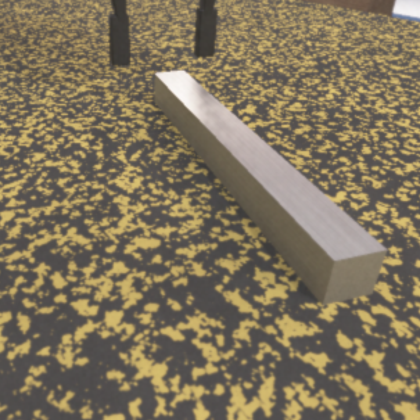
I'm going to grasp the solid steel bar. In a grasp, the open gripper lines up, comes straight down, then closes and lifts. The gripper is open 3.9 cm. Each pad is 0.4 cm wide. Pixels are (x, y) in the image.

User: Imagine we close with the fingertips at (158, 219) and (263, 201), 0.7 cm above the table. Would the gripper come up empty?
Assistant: Yes
